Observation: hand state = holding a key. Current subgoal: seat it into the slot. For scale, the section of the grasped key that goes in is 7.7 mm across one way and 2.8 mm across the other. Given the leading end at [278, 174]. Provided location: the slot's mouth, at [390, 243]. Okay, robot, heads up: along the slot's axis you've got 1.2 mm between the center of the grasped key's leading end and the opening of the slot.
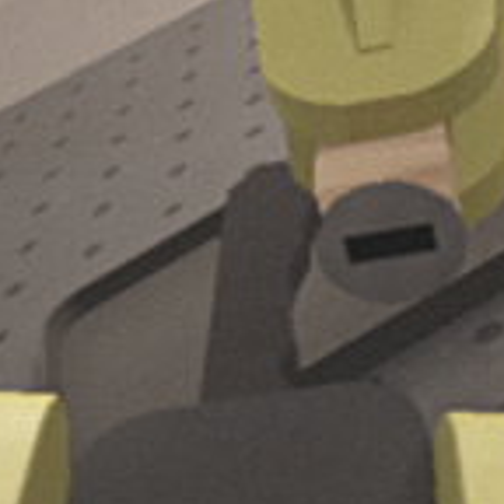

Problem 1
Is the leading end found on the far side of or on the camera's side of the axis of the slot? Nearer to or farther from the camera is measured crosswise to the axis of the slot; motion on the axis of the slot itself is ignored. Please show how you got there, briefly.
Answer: Leading end at [278, 174], slot at [390, 243]
Gap along the axis ≈ 1.2 mm
Pushed straight in, it lands at [279, 166]
Its miss has a component of 75.5 px towards the camera
Scale that way ≈ 9.39 px/mm
Offset = 75.5 / 9.39 = 8.0 mm
Final answer: camera's side

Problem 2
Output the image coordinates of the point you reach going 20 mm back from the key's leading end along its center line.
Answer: [264, 337]

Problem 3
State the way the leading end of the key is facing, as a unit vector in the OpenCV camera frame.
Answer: [0.00, -0.56, 0.83]
